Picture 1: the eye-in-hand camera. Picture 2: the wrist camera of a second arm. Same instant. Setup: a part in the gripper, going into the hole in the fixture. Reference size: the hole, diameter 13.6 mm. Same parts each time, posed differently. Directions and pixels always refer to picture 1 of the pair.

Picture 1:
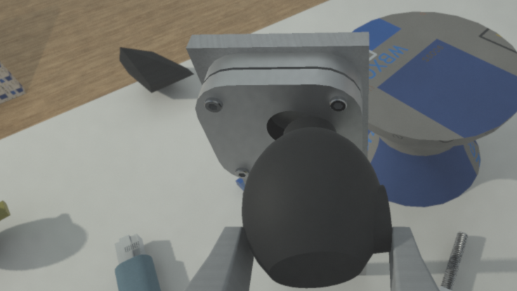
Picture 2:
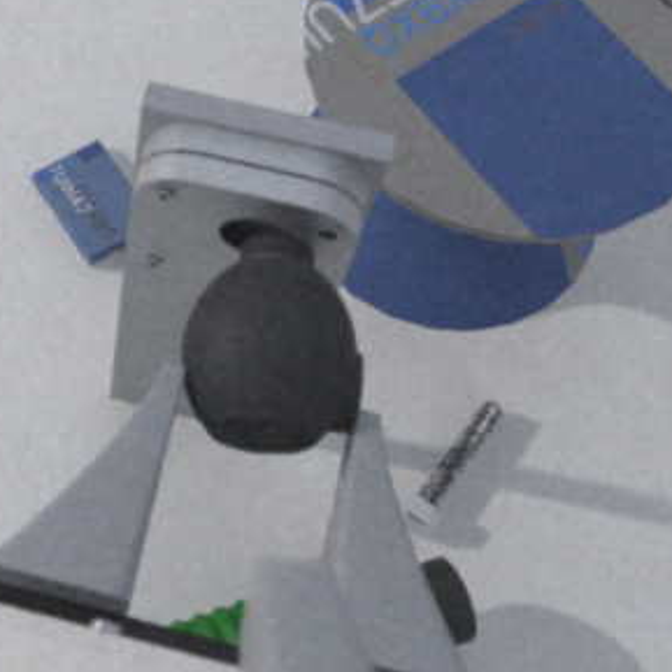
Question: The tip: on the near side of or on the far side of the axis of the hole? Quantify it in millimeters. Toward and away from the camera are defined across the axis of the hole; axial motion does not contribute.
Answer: 0.9 mm to the near side
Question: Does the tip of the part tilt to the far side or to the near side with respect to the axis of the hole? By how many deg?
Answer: 1° to the far side
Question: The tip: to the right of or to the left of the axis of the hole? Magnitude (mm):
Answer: 4.0 mm right

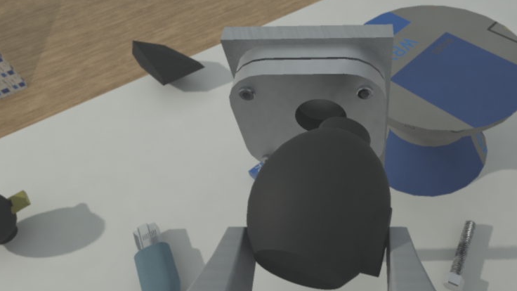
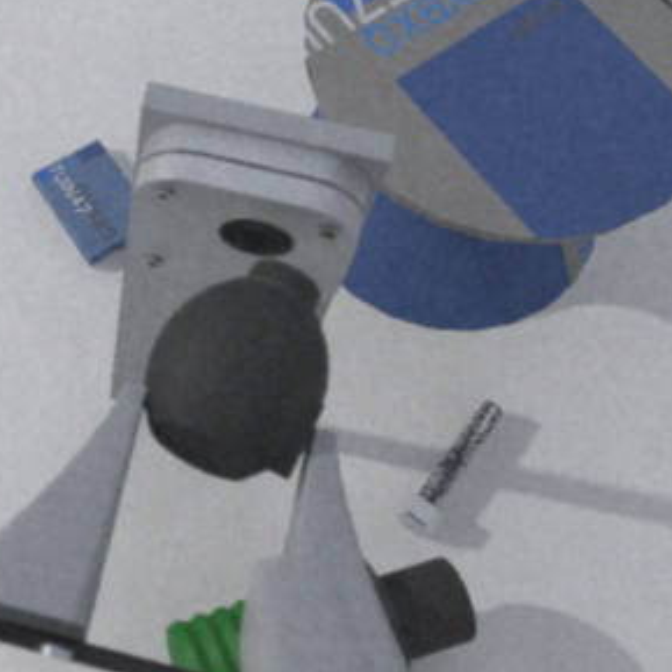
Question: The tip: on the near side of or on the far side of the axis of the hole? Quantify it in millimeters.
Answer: 3.5 mm to the near side
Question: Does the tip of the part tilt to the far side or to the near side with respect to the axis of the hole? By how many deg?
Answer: 2° to the near side
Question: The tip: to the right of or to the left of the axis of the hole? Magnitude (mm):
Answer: 6.3 mm right

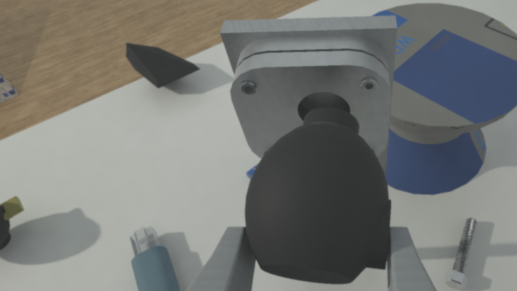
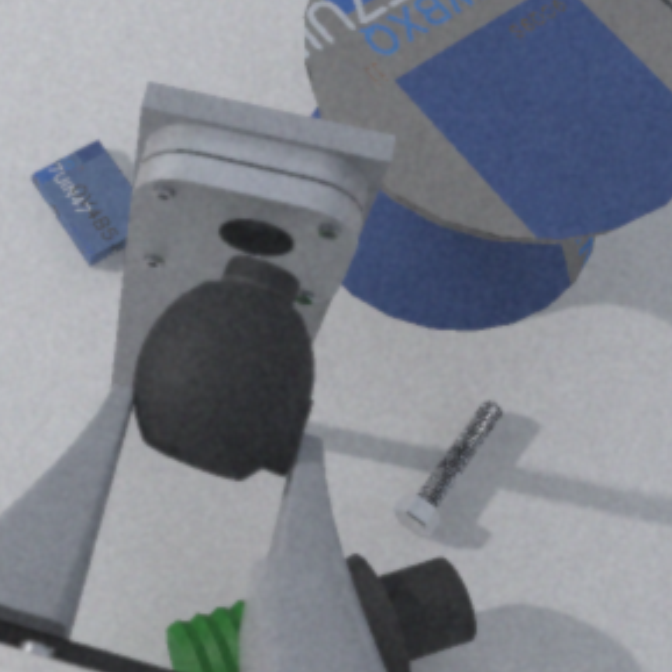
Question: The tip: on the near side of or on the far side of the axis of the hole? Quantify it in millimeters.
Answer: 5.4 mm to the near side
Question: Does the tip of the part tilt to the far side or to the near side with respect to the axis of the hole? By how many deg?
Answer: 12° to the near side
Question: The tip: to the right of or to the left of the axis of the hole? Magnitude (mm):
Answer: 2.1 mm right

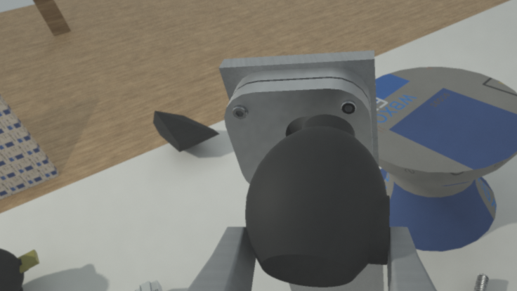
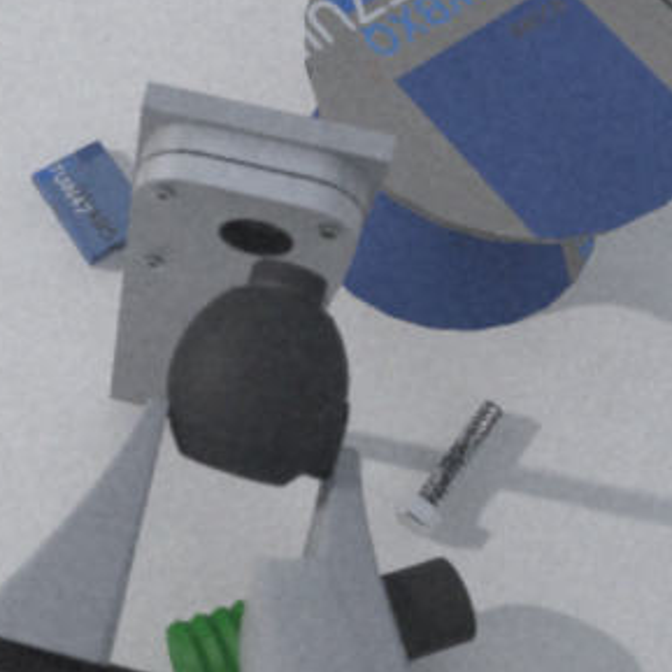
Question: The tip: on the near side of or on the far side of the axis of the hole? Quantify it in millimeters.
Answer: 9.8 mm to the near side
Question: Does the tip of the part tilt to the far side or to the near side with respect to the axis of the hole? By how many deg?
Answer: 14° to the near side
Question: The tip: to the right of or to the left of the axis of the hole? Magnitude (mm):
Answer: 4.5 mm right

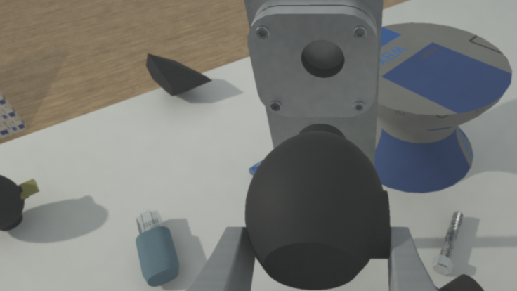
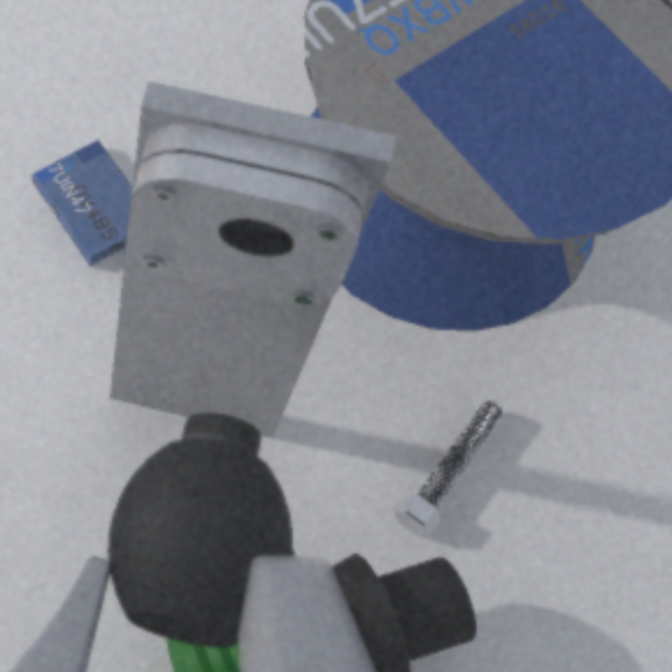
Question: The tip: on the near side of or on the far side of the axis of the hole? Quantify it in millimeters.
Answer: 2.3 mm to the far side
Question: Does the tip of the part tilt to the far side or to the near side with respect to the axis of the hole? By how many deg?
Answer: 0°
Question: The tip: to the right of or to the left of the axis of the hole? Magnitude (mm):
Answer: 2.2 mm right

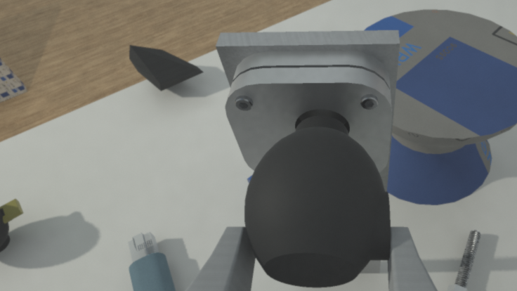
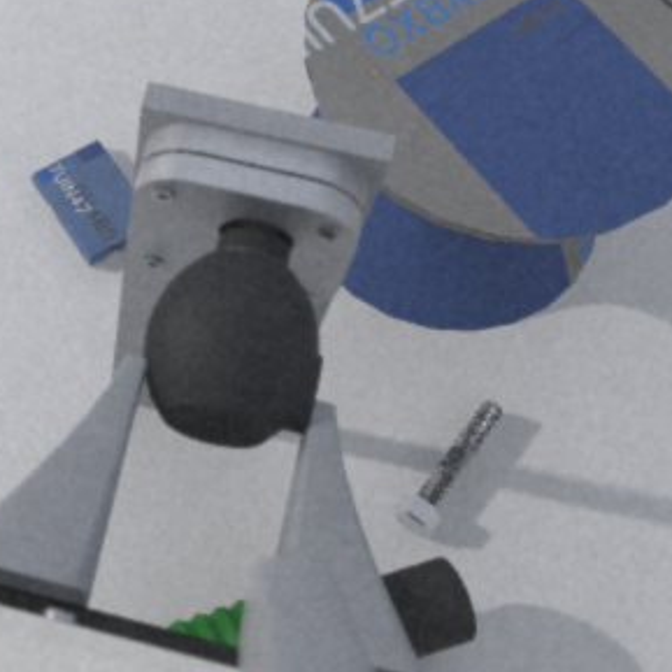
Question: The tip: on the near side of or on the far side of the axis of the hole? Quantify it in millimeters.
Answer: 0.0 mm
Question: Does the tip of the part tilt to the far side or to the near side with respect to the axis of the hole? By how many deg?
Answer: 0°
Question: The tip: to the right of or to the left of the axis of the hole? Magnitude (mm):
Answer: 0.0 mm
